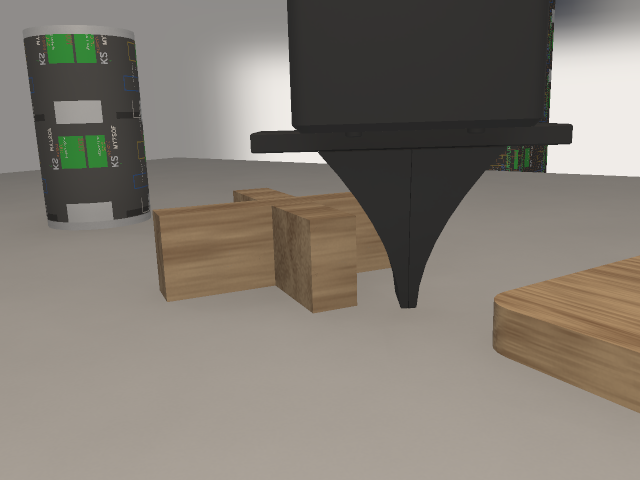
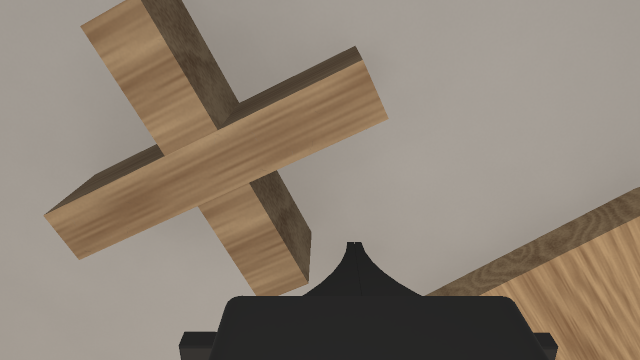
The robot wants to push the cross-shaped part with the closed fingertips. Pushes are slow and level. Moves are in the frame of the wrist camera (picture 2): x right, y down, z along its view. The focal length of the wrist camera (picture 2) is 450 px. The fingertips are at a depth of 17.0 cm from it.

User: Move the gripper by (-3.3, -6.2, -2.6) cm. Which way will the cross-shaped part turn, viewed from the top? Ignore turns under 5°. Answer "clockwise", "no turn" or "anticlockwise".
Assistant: anticlockwise

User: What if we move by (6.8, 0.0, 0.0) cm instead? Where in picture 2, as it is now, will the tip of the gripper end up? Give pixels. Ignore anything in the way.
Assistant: (533, 259)
